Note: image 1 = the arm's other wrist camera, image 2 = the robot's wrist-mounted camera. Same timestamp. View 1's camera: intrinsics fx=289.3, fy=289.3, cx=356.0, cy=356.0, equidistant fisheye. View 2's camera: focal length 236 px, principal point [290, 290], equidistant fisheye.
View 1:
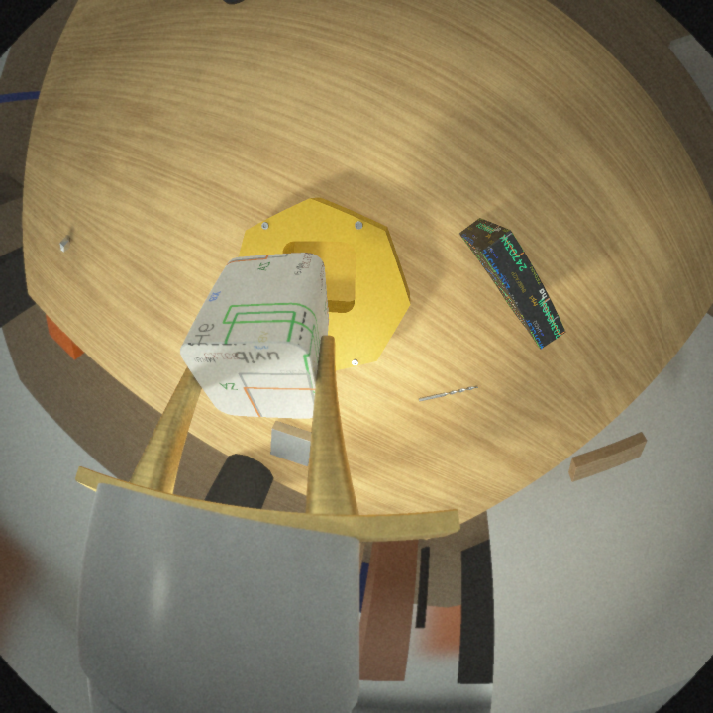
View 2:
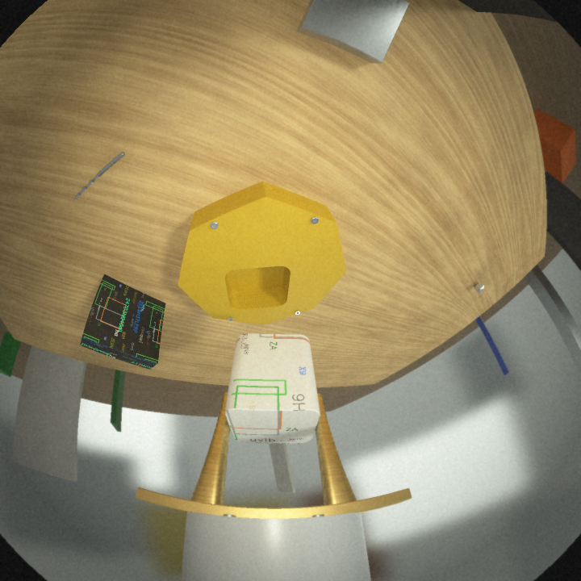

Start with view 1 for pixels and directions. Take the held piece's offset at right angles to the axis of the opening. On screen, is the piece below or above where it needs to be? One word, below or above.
above
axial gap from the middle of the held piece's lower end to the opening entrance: 5.3 cm
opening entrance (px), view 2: [258, 290]
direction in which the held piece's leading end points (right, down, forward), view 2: [-0.05, -0.54, 0.84]
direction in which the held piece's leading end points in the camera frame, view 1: [0.00, -0.76, 0.65]
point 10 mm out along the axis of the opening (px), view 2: [259, 300]
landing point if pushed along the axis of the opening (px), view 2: [263, 295]
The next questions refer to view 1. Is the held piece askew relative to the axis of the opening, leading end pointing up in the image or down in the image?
up
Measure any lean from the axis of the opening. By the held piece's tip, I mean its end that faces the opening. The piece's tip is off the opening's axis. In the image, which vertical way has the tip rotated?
Up
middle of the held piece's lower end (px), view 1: [279, 295]
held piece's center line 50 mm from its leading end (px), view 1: [253, 385]
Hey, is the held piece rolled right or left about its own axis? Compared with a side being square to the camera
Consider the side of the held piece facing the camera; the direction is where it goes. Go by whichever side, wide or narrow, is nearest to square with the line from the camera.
left
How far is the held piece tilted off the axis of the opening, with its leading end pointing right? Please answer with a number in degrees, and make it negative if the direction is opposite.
-9
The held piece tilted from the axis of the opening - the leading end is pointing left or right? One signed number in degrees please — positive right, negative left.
-9
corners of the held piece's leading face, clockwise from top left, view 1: [222, 258], [323, 251], [330, 329], [246, 331]
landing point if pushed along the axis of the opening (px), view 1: [312, 266]
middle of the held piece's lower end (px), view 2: [272, 358]
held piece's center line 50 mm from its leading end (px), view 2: [272, 428]
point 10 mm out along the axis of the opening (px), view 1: [313, 282]
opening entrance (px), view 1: [318, 277]
